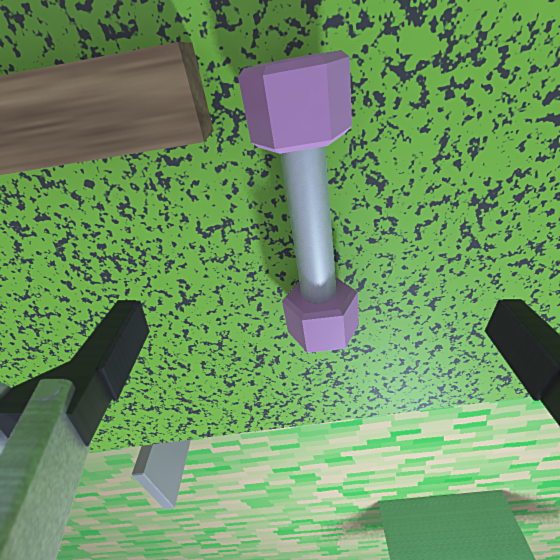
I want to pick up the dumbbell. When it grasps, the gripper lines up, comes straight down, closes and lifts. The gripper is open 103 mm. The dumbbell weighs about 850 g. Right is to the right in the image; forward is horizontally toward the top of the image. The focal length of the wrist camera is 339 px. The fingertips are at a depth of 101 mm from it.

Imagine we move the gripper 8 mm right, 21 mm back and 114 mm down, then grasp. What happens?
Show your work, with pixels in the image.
Open fingertips: (227, 221) and (396, 220)
Their height above the table: 17 mm
Way in: clear.
The fingers overlap it by 17 mm from their tips.
Width at the pads: 25 mm
Once gripped, the pads press on it about 10° from head-on.
Weight: about 850 g
Center of mass: (311, 227), 2 mm horizontally from the middle of where it's gripped
The pads can hold that.
Answer: It's held firmly, and lifts cleanly.

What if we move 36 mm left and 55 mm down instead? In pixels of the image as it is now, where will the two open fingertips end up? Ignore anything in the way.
(105, 233) and (343, 232)

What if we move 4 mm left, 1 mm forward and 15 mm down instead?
(148, 283) and (456, 282)

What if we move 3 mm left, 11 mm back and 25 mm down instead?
(167, 294) and (440, 293)

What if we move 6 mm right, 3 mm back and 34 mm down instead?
(191, 265) and (458, 264)

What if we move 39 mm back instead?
(169, 396) and (452, 397)

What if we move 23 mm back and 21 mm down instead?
(176, 326) and (442, 325)

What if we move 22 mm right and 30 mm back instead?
(227, 381) and (523, 381)

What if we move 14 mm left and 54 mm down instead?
(156, 233) and (395, 232)
